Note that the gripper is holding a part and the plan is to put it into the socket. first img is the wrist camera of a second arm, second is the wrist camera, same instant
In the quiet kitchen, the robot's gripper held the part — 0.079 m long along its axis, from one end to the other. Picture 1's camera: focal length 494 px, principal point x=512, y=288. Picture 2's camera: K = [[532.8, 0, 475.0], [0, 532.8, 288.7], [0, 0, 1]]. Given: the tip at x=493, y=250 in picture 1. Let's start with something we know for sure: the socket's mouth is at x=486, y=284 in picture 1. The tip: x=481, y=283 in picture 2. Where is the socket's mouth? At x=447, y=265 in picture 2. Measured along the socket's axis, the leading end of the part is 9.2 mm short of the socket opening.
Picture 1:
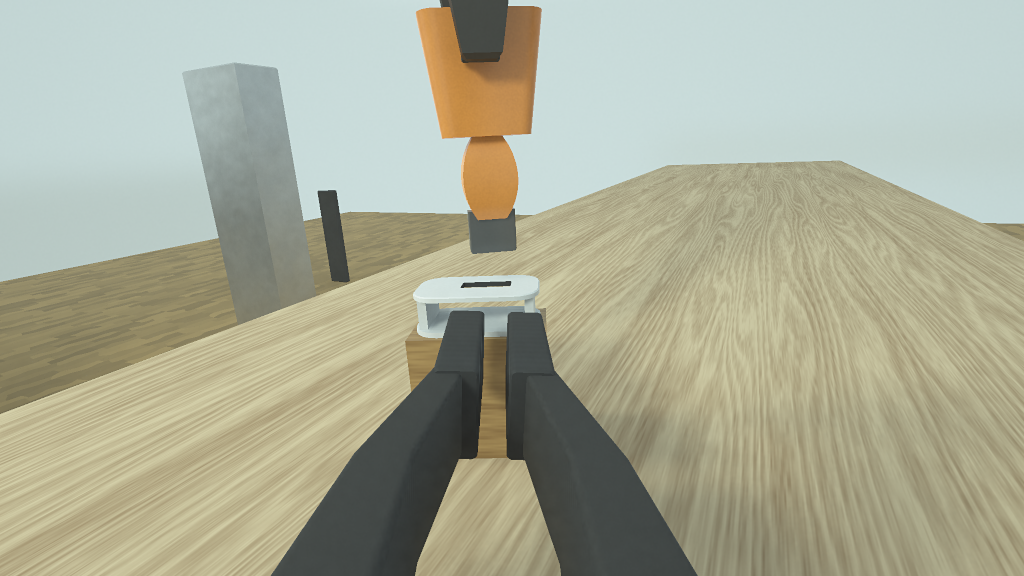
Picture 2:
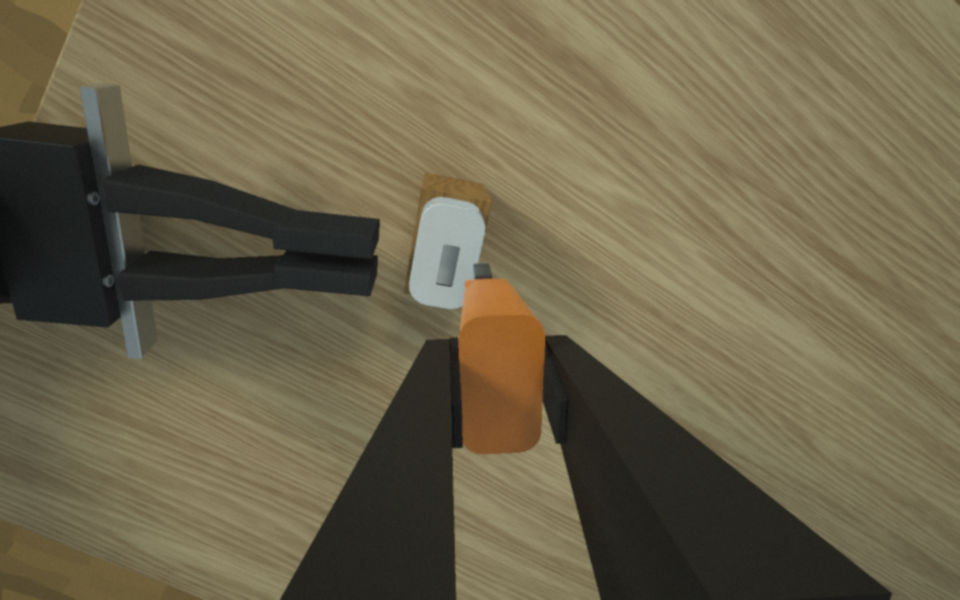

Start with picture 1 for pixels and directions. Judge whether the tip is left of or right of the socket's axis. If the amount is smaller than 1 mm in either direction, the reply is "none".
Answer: right
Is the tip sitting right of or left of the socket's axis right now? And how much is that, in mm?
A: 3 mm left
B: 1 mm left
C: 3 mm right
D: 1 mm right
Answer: C
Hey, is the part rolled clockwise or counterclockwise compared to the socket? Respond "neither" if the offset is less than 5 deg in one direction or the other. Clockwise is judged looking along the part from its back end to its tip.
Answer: counterclockwise
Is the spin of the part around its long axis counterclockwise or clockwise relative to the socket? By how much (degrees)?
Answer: 12 deg counterclockwise
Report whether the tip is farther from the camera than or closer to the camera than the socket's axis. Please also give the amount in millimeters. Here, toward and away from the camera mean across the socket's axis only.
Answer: 13 mm farther
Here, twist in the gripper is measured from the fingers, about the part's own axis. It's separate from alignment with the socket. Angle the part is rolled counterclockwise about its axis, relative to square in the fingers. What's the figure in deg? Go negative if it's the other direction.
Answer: 0
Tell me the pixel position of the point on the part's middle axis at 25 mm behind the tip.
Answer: x=489, y=182
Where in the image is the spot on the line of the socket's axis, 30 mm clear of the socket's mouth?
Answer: x=480, y=198
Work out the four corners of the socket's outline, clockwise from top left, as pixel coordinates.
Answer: x=463, y=282, x=511, y=281, x=510, y=286, x=460, y=288
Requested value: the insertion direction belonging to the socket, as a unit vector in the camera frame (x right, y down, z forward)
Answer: [0.05, 0.96, 0.28]
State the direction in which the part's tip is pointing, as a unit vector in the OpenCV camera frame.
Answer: [0.05, 0.96, 0.28]
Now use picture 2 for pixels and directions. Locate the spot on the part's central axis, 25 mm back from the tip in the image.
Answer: x=486, y=307
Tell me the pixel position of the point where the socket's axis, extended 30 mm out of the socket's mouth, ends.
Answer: x=448, y=292
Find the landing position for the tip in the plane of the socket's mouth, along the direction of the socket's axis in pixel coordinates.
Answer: x=479, y=275
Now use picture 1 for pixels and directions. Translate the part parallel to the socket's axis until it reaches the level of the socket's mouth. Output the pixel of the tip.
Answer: x=494, y=274
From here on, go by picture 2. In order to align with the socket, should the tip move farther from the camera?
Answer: no
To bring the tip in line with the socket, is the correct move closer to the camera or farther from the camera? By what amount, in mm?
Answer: 6 mm closer
